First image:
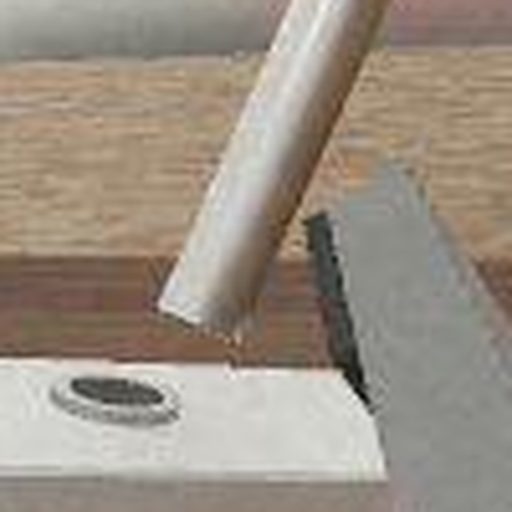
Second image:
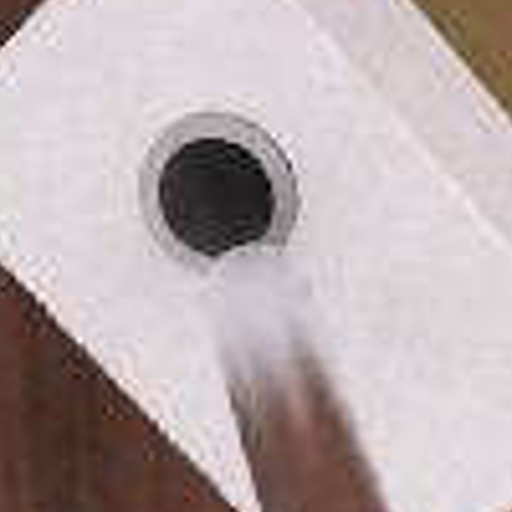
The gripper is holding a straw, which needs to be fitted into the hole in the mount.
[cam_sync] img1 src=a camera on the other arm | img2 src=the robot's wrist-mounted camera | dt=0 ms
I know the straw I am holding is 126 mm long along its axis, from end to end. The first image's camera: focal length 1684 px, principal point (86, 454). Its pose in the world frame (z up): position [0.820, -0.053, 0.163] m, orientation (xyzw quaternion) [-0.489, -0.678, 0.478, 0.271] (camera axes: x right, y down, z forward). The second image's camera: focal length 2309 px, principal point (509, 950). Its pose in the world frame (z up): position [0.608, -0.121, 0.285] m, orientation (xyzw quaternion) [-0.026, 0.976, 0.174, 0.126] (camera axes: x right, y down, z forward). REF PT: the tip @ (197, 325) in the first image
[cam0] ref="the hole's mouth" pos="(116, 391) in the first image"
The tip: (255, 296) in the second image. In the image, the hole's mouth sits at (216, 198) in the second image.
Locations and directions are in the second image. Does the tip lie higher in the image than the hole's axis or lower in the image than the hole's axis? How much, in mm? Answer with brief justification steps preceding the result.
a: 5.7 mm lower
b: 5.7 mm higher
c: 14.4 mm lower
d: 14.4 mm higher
Tip at (255, 296), hole at (216, 198)
Gap along the axis ≈ 7.2 mm
Pushed straight in, it lands at (272, 271)
Its miss has a component of 72.0 px down in the image
Scale that way ≈ 12.64 px/mm
Offset = 72.0 / 12.64 = 5.7 mm
Answer: a
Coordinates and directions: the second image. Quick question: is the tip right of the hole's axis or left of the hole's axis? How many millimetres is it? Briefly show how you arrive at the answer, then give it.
Tip at (255, 296), hole at (216, 198)
Gap along the axis ≈ 7.2 mm
Pushed straight in, it lands at (272, 271)
Its miss has a component of 51.7 px right
Scale that way ≈ 12.25 px/mm
Offset = 51.7 / 12.25 = 4.2 mm
Answer: Right, 4.2 mm
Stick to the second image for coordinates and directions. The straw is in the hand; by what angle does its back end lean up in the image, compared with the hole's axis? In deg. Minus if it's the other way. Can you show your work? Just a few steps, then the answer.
Tip at (255, 296)
30 mm back along its center line: (317, 483)
If it were straight, that would be at (172, 417)
The difference has a component of 71.1 px down in the image
At about 14.23 px/mm, that's 71.1 / 14.23 = 5.0 mm
Its back end leans asin(5.0 / 30) = 10° that way, so its tip points up in the image
Answer: -10
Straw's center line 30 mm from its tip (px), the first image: (326, 35)
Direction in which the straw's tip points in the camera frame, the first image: [-0.40, 0.91, 0.08]
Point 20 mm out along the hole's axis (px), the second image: (160, 264)
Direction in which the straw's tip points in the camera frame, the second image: [-0.22, -0.64, 0.74]
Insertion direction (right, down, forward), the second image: [0.09, -0.52, 0.85]
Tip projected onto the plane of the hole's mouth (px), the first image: (185, 396)
